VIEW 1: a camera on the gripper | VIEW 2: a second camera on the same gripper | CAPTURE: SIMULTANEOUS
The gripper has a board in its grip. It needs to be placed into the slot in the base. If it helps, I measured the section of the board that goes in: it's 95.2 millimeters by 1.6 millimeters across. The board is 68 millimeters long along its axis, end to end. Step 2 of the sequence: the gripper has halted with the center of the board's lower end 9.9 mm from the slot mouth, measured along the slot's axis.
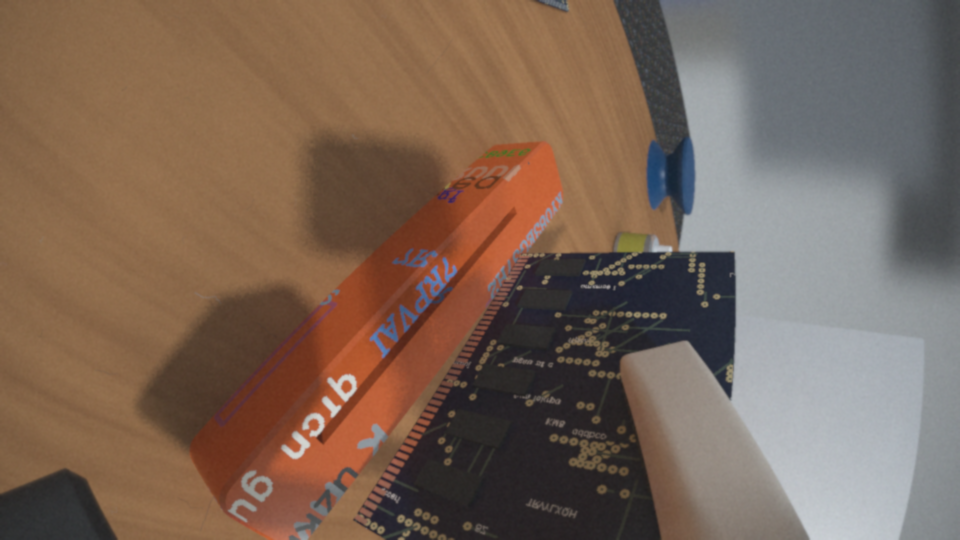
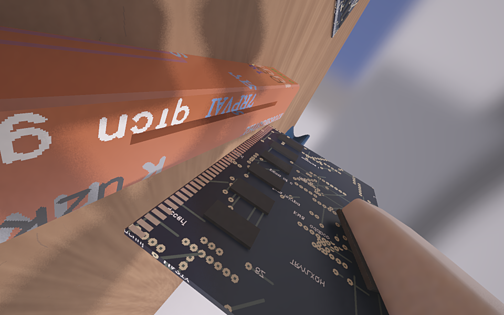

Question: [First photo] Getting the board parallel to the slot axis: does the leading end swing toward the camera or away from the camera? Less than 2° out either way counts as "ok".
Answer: ok
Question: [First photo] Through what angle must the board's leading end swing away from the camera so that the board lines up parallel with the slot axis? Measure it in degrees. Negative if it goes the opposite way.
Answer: 1
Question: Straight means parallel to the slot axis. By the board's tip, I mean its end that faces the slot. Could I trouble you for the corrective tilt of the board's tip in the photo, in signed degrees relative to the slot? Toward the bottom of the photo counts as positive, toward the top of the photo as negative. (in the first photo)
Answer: -6°
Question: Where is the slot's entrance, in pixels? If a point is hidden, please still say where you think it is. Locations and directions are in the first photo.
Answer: (435, 304)
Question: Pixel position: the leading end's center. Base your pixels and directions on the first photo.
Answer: (453, 365)
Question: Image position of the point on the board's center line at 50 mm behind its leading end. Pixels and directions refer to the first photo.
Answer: (645, 392)
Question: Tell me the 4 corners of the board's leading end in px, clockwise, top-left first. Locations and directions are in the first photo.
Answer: (517, 257), (519, 261), (361, 513), (357, 511)
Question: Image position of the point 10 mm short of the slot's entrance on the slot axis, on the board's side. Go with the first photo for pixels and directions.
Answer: (463, 310)
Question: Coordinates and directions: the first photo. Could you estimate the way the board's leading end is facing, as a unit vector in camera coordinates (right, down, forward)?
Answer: [-0.83, 0.00, 0.55]
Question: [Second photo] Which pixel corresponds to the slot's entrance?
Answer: (236, 113)
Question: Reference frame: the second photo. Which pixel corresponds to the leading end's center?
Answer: (230, 152)
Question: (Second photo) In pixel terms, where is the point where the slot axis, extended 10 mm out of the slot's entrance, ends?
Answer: (254, 126)
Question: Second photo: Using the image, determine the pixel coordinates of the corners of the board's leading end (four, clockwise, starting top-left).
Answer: (134, 221), (267, 125), (265, 127), (133, 225)
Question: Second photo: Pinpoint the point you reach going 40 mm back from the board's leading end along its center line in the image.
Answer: (318, 209)
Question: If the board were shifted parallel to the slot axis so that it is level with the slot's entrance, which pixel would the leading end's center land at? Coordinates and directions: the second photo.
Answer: (212, 137)
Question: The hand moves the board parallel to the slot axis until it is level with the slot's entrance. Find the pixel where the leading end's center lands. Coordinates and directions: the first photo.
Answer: (426, 356)
